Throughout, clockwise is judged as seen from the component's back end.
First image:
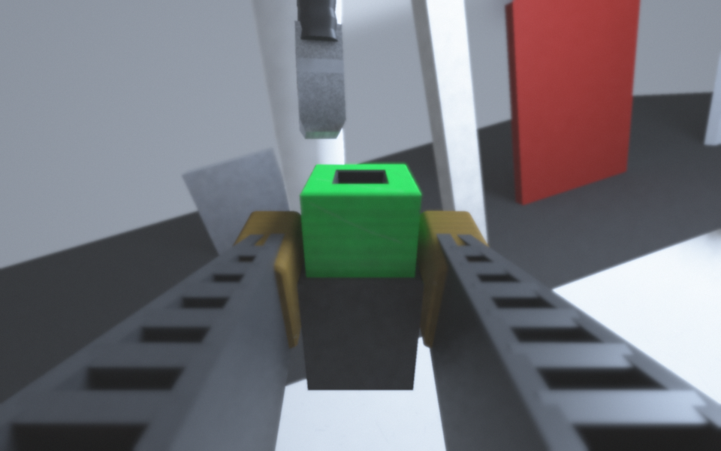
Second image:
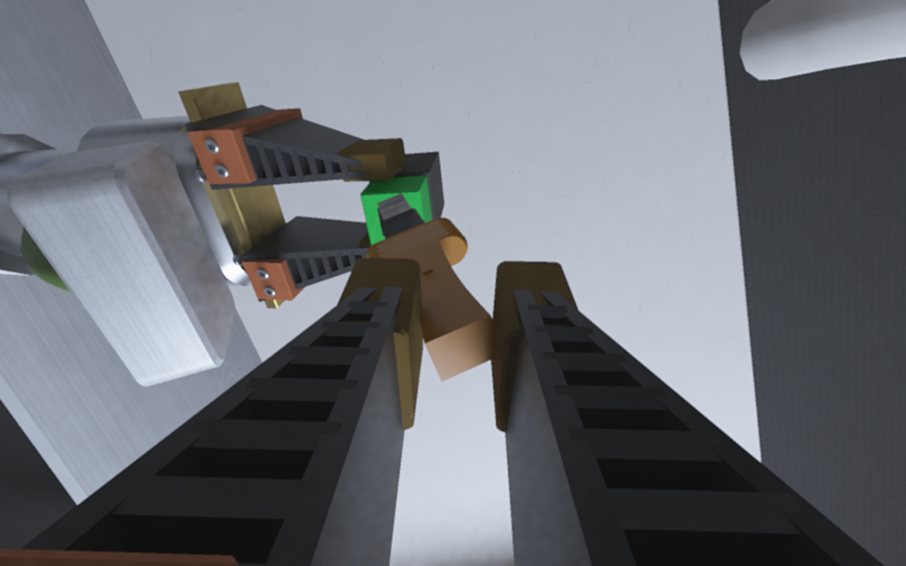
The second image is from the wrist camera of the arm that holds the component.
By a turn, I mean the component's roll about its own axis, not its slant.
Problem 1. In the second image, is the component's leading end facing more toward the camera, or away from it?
away
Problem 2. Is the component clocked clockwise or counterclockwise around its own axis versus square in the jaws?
counterclockwise
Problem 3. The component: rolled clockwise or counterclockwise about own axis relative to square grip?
counterclockwise
